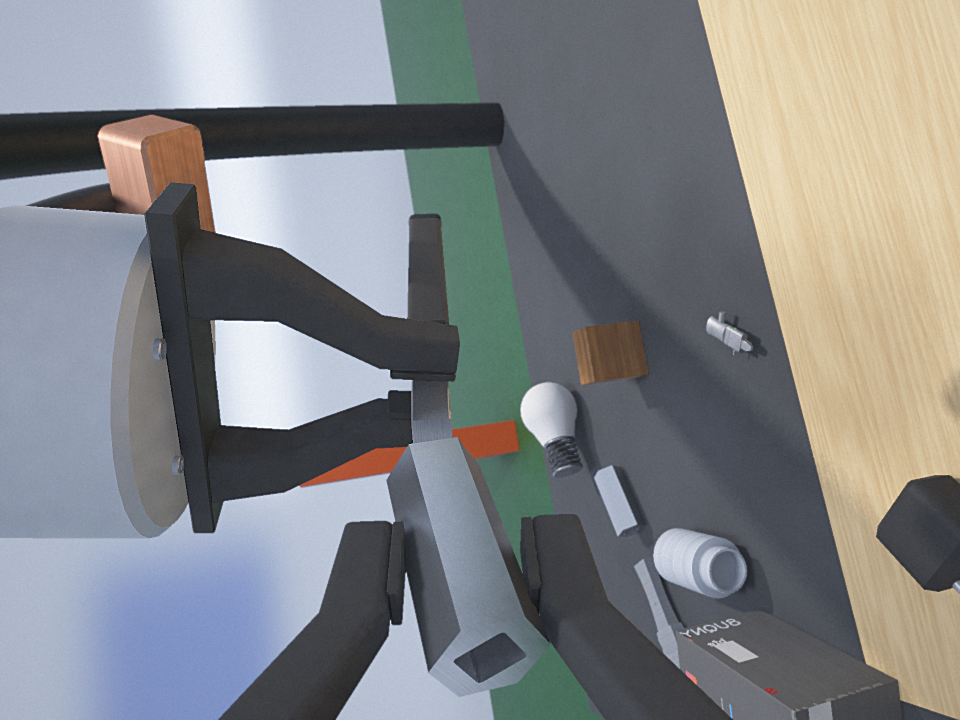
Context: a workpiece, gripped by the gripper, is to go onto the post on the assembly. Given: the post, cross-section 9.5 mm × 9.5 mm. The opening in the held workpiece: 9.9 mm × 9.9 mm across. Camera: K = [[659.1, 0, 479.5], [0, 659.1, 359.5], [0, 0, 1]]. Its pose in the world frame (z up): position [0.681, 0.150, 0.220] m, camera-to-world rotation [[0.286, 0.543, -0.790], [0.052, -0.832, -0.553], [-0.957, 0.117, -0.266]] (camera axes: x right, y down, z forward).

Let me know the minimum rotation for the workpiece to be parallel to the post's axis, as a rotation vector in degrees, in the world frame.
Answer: [0, -10, -1]
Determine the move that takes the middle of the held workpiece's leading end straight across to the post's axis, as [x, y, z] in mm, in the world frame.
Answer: [0.0, 0.0, 0.0]
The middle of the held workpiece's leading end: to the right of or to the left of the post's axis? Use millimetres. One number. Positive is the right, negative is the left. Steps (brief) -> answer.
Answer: Leading end at [433, 471], post at [432, 434]
Gap along the axis ≈ 12.7 mm
Pushed straight on, it lands at [432, 434]
Its miss has a component of 0.0 px to the left
Scale that way ≈ 4.16 px/mm
Offset = 0.0 / 4.16 = 0.0 mm
=> 0.0
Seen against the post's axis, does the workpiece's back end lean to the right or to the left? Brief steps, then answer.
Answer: Leading end at [433, 471]
30 mm back along its center line: [465, 577]
If it were straight, that would be at [436, 582]
The difference has a component of 29.2 px to the right
At about 5.33 px/mm, that's 29.2 / 5.33 = 5.5 mm
Its back end leans asin(5.5 / 30) = 11° that way, so its leading end points to the left
=> Right
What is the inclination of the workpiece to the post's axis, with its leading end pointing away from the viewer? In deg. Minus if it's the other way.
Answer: +1
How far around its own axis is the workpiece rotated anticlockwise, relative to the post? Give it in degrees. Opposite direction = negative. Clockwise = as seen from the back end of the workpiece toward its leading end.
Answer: +27
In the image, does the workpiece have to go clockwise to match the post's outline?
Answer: Yes.
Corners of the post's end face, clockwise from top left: [411, 420], [451, 418], [452, 448], [413, 450]
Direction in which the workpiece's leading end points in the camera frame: [-0.26, -0.53, 0.81]
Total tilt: 11°
